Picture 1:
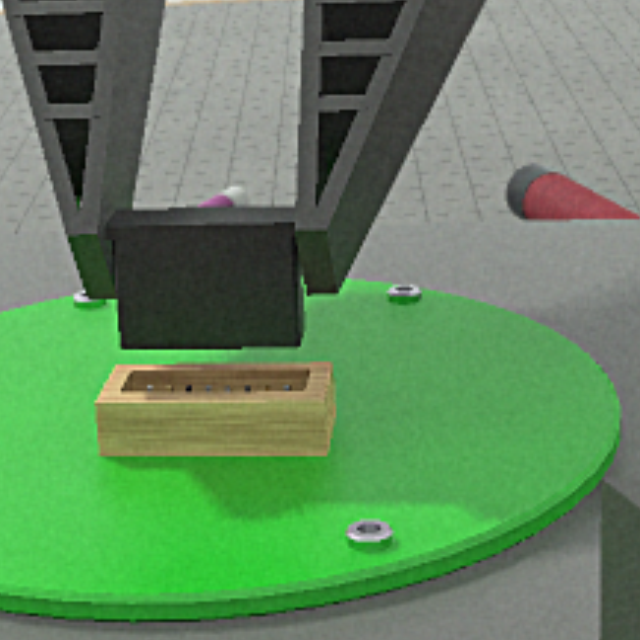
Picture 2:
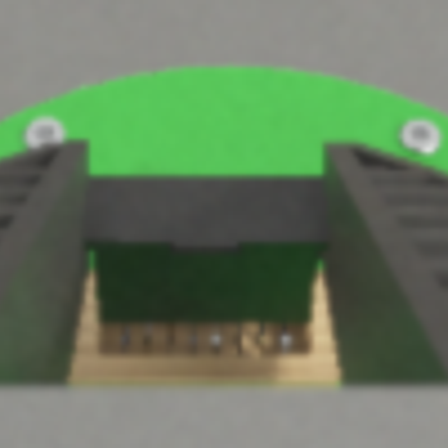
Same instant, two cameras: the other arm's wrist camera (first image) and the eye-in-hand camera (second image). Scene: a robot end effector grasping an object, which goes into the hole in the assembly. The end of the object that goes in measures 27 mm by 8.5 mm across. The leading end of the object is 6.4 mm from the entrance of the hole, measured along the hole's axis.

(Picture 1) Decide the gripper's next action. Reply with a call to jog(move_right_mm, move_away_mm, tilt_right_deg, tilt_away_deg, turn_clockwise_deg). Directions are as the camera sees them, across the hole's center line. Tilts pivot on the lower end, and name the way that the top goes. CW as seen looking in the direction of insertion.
jog(0.0, 0.0, 0, 0, 0)

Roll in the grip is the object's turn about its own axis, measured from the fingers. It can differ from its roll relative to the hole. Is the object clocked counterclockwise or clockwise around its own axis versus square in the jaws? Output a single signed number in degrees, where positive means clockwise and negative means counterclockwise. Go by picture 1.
0.0
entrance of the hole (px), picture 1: [216, 380]
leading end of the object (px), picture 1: [213, 339]
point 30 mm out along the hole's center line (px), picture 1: [203, 185]
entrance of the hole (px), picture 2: [205, 322]
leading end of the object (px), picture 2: [205, 295]
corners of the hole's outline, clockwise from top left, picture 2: [100, 289], [309, 290], [313, 356], [95, 356]
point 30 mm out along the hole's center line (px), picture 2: [206, 184]
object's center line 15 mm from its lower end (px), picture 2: [205, 227]
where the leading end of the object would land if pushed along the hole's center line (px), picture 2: [205, 322]
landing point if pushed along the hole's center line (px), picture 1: [216, 380]
